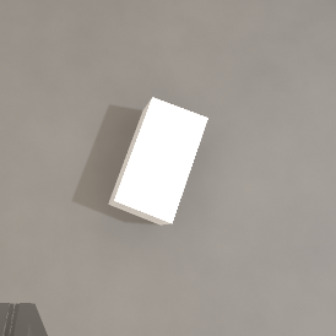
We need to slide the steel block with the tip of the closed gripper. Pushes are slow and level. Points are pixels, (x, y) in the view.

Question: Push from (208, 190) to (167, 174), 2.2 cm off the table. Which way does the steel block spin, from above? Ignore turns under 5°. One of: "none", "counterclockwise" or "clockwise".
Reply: clockwise
